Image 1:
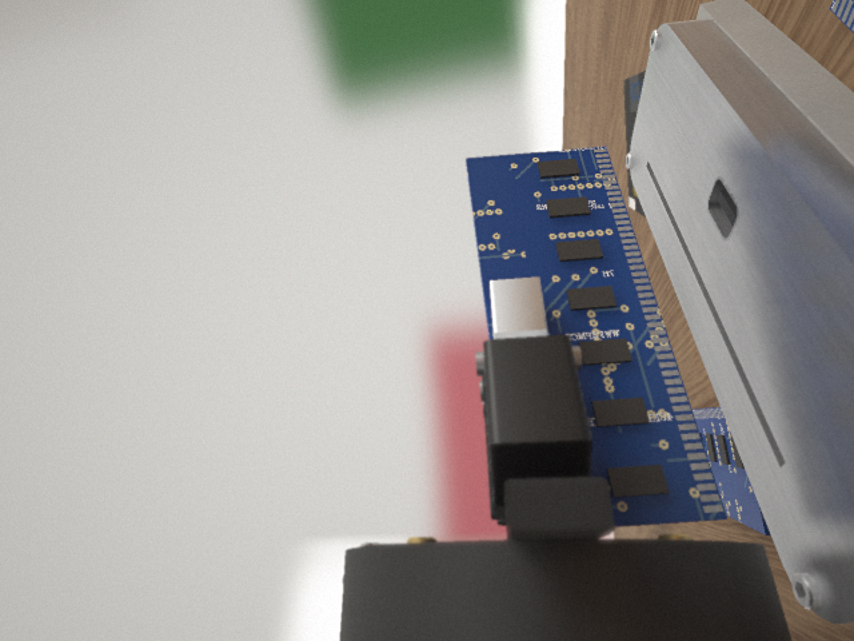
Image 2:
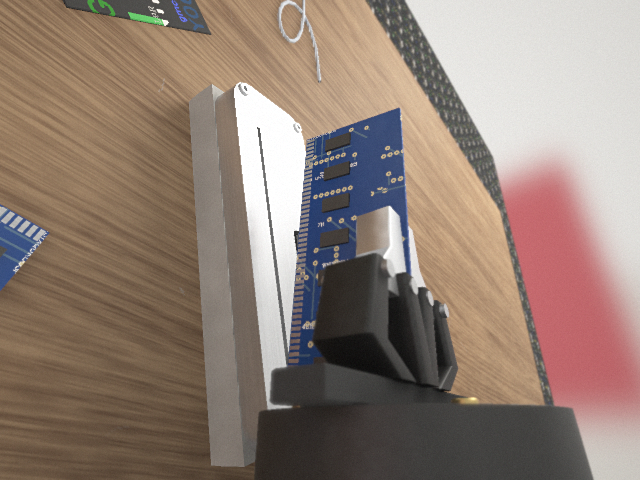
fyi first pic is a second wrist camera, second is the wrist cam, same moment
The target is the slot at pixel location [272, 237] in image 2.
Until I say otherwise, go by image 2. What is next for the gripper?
Tilt the held PCB's back end 7° toward the top of the picture, pivoting on its leading end. Twist it 14° anticlockwise, as seen from its back end. Move the held PCB 7 mm toward the top of the picture and 3 mm further from the camera. Then slide it straight in.
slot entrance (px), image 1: (696, 272)
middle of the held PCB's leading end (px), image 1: (654, 296)
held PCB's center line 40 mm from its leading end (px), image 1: (487, 309)
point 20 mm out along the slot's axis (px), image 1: (612, 276)
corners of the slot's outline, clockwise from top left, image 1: (649, 163), (780, 451), (775, 456), (648, 170)
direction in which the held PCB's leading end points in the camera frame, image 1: [1.00, -0.08, -0.02]
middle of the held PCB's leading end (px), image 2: (298, 247)
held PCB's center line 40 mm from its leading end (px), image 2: (406, 226)
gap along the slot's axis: 12 mm
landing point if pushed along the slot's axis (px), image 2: (273, 255)
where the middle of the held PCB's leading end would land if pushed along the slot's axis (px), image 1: (705, 294)
